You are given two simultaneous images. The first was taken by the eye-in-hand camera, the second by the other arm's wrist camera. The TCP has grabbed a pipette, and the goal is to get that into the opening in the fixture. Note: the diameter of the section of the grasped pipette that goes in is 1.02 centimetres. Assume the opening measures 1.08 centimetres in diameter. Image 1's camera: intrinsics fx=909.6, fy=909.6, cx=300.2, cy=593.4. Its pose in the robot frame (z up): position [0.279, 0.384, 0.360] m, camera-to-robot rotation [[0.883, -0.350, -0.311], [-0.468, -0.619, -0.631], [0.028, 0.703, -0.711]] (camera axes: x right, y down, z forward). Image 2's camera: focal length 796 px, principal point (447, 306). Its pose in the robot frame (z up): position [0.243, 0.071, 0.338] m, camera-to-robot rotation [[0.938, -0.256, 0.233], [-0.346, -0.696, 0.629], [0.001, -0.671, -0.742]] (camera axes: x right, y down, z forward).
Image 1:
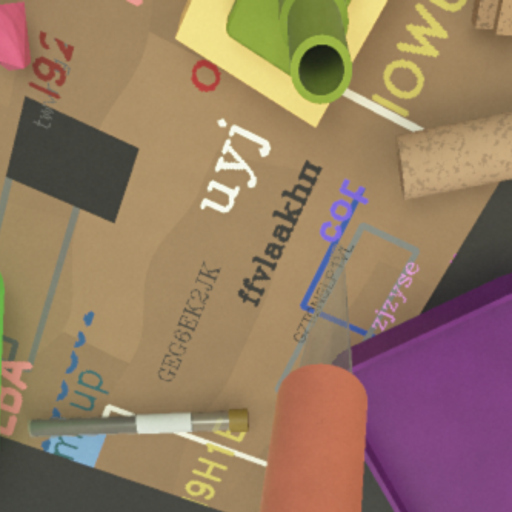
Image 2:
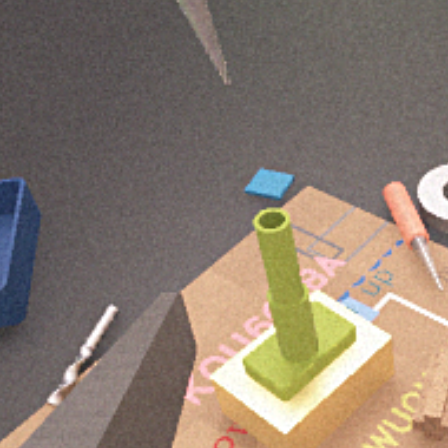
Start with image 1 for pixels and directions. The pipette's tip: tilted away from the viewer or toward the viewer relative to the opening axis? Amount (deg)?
Toward, 6°

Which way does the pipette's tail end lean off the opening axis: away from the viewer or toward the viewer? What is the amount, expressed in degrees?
Away, 6°

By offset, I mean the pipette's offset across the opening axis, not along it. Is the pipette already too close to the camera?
No

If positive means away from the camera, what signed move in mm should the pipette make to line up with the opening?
-11.4 mm

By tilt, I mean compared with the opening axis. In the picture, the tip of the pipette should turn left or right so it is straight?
left

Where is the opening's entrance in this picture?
(321, 70)

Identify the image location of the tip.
(338, 248)

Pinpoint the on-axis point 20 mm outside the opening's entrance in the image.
(325, 97)

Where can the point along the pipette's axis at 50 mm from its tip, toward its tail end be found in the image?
(319, 428)

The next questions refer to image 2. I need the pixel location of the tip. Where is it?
(227, 82)

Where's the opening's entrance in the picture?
(271, 220)

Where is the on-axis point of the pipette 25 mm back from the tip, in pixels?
(198, 16)

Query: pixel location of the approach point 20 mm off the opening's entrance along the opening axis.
(263, 181)

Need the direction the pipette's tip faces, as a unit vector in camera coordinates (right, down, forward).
[0.13, 0.57, 0.81]

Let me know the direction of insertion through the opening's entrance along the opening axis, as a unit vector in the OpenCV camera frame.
[0.00, 0.67, 0.74]

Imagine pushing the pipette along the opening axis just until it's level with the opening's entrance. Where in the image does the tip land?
(264, 239)

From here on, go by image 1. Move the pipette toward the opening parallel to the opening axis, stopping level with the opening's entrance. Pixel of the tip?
(321, 123)

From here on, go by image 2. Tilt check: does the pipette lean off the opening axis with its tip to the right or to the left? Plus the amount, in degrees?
Right, 9°

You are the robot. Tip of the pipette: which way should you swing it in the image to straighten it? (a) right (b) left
b
